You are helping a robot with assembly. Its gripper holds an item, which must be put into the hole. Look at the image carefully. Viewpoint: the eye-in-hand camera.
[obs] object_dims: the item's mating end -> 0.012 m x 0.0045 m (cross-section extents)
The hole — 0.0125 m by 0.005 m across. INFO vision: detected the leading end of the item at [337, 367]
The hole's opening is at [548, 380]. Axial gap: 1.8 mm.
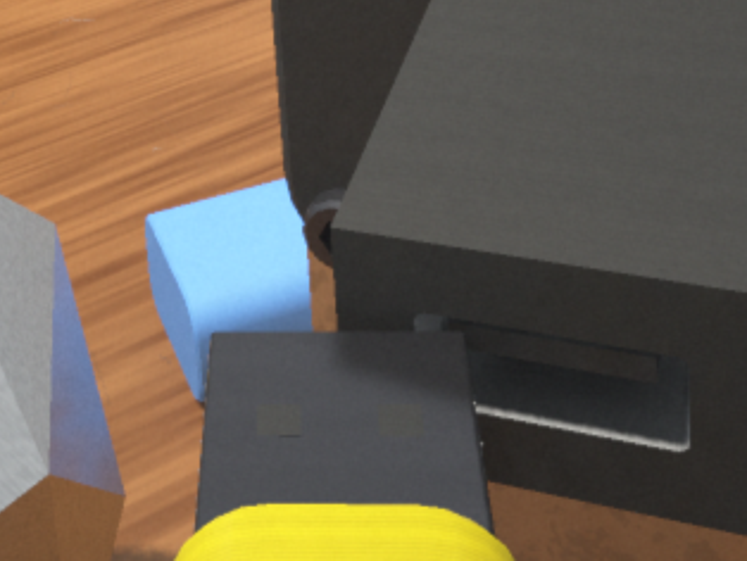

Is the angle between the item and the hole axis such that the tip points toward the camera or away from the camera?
away
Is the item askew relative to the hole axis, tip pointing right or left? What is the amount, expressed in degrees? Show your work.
Tip at [337, 367]
10 mm back along its center line: [343, 545]
If it were straight, that would be at [273, 535]
The difference has a component of 70.6 px right
At about 25.12 px/mm, that's 70.6 / 25.12 = 2.8 mm
Its rear end leans asin(2.8 / 10) = 16° that way, so its tip points left
Answer: left, 16°
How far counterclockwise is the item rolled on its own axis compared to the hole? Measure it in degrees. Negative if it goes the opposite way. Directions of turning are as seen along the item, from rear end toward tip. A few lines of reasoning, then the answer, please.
Across its tip, its midline runs from [212, 367] to [464, 367]
Matched to the hole, that would run from [212, 370] to [464, 364]
So it's rolled about 2° clockwise
Answer: -2
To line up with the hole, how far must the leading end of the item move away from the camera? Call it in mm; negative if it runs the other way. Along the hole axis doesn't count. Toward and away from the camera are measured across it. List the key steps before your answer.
Tip at [337, 367], hole at [548, 380]
Gap along the axis ≈ 1.8 mm
Pushed straight in, it lands at [347, 341]
Its miss has a component of 41.5 px away from the camera
Scale that way ≈ 16.91 px/mm
Offset = 41.5 / 16.91 = 2.5 mm
Answer: -2.5
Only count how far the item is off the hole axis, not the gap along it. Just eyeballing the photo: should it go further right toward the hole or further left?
It should go further right.
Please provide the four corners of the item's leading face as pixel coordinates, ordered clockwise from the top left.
[210, 327], [464, 327], [465, 407], [214, 406]
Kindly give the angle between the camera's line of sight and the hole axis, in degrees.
41°
